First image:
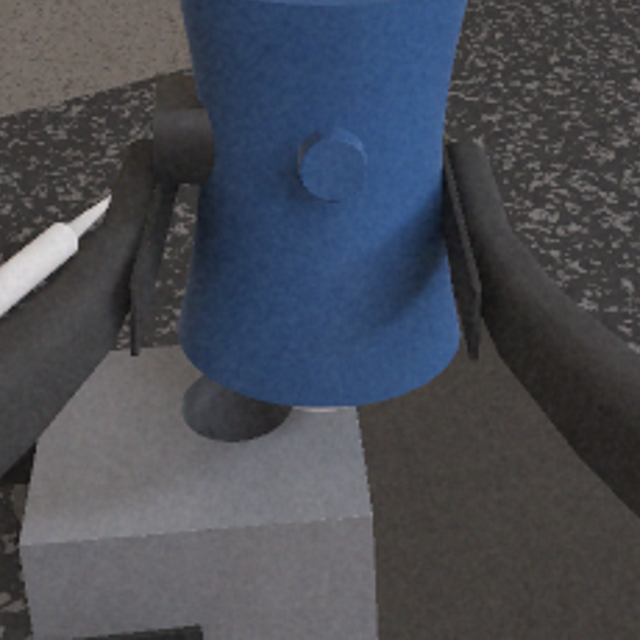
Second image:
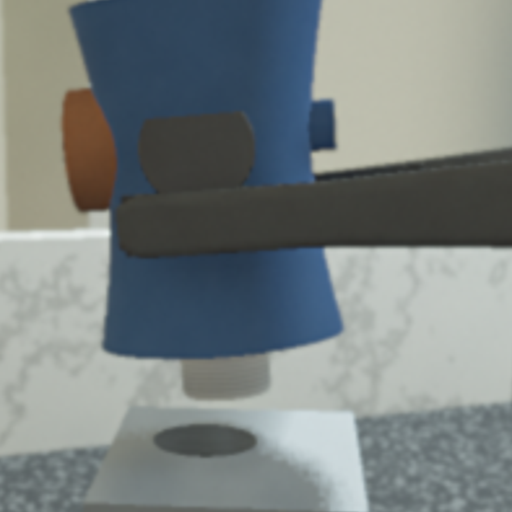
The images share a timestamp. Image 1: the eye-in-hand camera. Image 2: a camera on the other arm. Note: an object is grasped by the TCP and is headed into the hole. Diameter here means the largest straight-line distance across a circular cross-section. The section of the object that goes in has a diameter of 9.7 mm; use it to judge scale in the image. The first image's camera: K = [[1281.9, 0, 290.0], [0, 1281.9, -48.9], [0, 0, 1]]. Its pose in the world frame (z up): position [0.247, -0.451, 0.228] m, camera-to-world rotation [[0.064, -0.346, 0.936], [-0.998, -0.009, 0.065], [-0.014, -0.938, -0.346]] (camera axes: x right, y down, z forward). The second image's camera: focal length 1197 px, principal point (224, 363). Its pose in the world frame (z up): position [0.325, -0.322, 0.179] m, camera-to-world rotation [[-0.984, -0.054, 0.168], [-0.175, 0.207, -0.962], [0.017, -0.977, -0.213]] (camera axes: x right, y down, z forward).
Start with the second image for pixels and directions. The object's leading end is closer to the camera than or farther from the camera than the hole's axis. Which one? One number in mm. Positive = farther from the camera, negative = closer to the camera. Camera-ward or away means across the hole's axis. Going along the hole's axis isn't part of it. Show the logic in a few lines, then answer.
The second image: tip at (227, 391), hole at (205, 439)
The first image: tip at (317, 382), hole at (237, 402)
Let g be the gap along the axis, d the offset away from the second image's camera, and s the offset to the right in the second image
s ≈ 2.3 mm
In the second image it looks 5.2 mm out along the axis: 0.95 g + 0.32 d = 5.2
In the first image it looks 7.7 mm across the axis (right is positive): 1.0 d + 0.02 s = 7.7
Solving: g = 2.9 mm, d = 7.7 mm
So: 7.7

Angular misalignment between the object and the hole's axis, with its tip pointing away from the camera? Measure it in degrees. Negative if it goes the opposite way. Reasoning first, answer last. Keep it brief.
If it were straight, the object would be seen about 74° from end-on
It's seen about 78° from end-on
Its tail end leans 78 - 74 = 4° farther from the camera, so its tip points closer to the camera
So: -4

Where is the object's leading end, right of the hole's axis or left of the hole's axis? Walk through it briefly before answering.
Tip at (227, 391), hole at (205, 439)
Gap along the axis ≈ 3.0 mm
Pushed straight in, it lands at (226, 418)
Its miss has a component of 21.3 px right
Scale that way ≈ 9.46 px/mm
Offset = 21.3 / 9.46 = 2.3 mm
So: Right

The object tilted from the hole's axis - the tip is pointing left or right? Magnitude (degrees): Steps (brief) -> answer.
Tip at (227, 391)
30 mm back along its center line: (204, 110)
If it were straight, that would be at (232, 110)
The difference has a component of 27.2 px left
At about 9.73 px/mm, that's 27.2 / 9.73 = 2.8 mm
Its tail end leans asin(2.8 / 30) = 5° that way, so its tip points right
So: Right, 5°
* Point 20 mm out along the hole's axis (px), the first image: (221, 222)
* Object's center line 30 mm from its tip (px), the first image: (321, 81)
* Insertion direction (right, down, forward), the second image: [-0.02, 0.97, 0.25]
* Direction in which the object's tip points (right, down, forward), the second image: [0.08, 0.98, 0.18]
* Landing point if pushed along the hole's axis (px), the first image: (319, 408)
